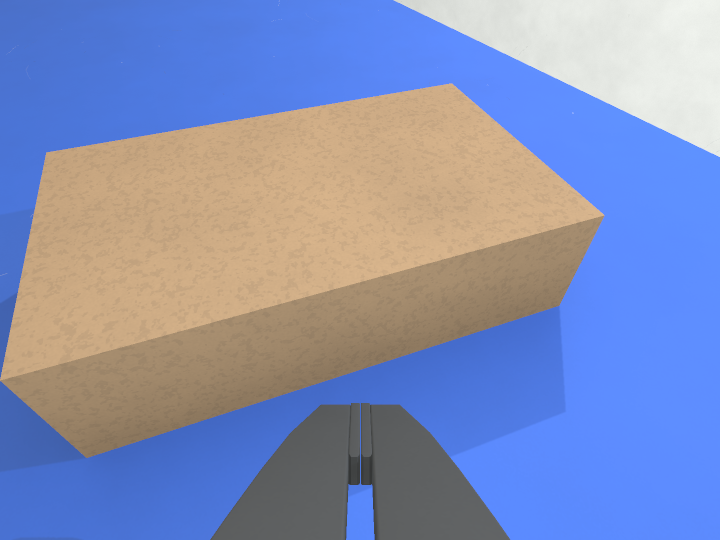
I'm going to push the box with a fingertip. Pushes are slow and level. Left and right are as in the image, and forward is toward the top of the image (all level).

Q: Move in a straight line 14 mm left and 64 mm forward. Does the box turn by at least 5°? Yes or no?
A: No

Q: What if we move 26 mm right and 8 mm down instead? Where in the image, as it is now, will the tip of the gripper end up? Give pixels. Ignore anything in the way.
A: (468, 429)

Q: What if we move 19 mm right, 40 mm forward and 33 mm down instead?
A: (415, 350)
